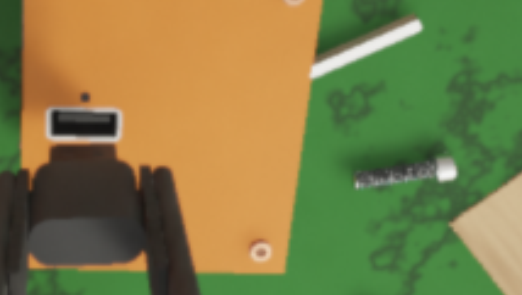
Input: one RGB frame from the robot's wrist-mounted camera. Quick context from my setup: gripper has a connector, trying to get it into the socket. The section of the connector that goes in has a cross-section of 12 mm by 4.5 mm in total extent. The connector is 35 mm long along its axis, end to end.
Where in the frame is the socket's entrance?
(84, 124)
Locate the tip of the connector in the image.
(83, 154)
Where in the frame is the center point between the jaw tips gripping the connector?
(85, 191)
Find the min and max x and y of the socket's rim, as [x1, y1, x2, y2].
[49, 109, 118, 138]
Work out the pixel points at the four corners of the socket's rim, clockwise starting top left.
(50, 109), (118, 112), (117, 138), (49, 136)
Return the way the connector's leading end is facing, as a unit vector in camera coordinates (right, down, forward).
[-0.05, -0.34, 0.94]
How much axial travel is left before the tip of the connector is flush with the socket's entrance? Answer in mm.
7.3 mm
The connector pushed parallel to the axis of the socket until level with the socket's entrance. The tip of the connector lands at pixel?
(82, 139)
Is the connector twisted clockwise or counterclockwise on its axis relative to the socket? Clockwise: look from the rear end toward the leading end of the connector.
counterclockwise
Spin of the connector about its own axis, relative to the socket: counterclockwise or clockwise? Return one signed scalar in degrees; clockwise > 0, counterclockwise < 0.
-4
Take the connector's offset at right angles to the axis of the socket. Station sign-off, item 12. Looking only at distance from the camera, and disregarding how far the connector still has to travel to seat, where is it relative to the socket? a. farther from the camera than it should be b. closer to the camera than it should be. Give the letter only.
a
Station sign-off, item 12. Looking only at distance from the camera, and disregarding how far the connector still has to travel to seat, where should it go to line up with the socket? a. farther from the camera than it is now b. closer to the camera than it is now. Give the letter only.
b
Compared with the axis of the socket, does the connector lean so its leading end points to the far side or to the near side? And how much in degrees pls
far side, 2°
